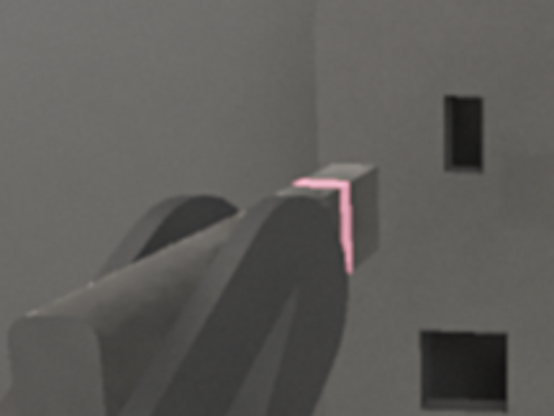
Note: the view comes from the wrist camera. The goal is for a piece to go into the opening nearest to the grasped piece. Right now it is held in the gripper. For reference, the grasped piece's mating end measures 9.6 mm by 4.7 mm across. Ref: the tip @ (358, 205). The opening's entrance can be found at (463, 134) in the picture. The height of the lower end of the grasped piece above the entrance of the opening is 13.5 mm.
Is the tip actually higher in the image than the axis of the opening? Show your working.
Tip at (358, 205), opening at (463, 134)
Gap along the axis ≈ 13.5 mm
Pushed straight in, it lands at (400, 176)
Its miss has a component of 40.7 px toward the bottom of the picture
Scale that way ≈ 7.86 px/mm
Offset = 40.7 / 7.86 = 5.2 mm
Final answer: no

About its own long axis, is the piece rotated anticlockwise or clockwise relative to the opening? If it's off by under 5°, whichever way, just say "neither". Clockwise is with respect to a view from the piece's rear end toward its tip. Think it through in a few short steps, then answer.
Across its tip, its midline runs from (357, 165) to (360, 244)
Matched to the opening, that would run from (357, 165) to (359, 244)
So it's rolled about 1° anticlockwise
Final answer: neither

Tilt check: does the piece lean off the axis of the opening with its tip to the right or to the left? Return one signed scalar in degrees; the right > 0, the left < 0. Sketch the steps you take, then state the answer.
Tip at (358, 205)
30 mm back along its center line: (208, 304)
If it were straight, that would be at (218, 304)
The difference has a component of 10.3 px to the left
At about 12.69 px/mm, that's 10.3 / 12.69 = 0.8 mm
Its rear end leans asin(0.8 / 30) = 2° that way, so its tip points to the right
Final answer: 2

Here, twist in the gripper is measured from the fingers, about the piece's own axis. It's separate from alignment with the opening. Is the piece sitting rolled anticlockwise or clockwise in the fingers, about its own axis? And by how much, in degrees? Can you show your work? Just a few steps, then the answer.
Across its tip, its midline runs from (357, 165) to (360, 244)
Square in the fingers, that would run from (355, 165) to (362, 244)
So it's rolled about 3° clockwise
Final answer: clockwise, 3°

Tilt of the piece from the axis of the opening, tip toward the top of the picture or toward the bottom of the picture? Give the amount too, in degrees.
0°

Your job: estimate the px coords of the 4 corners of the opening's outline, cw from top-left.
(443, 94), (484, 97), (483, 174), (444, 172)

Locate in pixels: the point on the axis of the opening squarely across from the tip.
(430, 159)

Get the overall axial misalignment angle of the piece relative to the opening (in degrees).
2°
